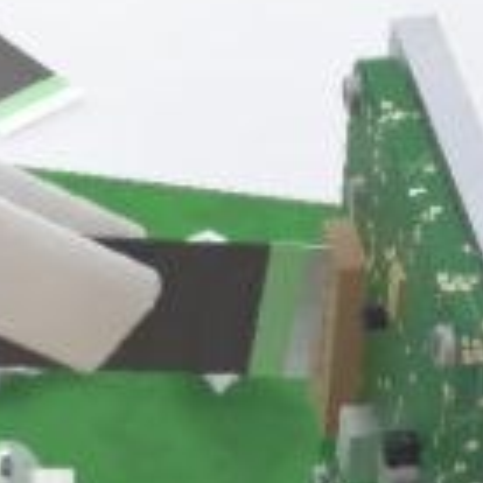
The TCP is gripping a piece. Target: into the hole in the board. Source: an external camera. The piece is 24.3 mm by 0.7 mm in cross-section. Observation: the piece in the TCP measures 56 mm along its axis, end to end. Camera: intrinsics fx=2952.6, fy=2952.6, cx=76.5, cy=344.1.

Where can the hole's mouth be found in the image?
(323, 331)
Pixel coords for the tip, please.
(318, 312)
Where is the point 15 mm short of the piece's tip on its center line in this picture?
(229, 309)
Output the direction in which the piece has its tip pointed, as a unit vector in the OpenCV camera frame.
[0.98, 0.03, 0.21]
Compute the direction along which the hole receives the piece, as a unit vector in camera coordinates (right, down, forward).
[0.99, -0.09, 0.11]
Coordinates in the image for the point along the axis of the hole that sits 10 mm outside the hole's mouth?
(263, 337)
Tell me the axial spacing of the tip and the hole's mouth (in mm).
2.0
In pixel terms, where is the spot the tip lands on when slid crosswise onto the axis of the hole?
(311, 332)
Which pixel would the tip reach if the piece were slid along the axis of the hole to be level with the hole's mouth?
(330, 311)
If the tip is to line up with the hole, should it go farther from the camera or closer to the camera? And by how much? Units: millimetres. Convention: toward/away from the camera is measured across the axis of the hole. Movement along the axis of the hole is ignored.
Can't tell exactly from this view: probably between 3.0 mm closer and 10.0 mm farther. I'd look again from closer, or from another side.
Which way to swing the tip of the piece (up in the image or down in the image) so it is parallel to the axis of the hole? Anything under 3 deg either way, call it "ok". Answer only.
Up
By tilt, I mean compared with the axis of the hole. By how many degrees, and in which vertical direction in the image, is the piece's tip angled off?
7° down
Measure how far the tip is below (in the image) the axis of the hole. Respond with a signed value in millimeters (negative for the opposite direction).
-3.3
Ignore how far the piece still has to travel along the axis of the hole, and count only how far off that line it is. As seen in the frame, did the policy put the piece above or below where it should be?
Above
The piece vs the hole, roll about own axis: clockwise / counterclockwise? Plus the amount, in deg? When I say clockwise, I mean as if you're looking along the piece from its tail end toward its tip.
11 deg counterclockwise
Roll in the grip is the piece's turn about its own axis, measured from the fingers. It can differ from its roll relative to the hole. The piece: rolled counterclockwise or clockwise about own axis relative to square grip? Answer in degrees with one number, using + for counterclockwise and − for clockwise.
11
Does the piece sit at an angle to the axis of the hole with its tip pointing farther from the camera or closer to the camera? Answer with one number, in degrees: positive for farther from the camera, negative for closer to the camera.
6
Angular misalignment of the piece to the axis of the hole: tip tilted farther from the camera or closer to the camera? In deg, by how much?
6 deg farther
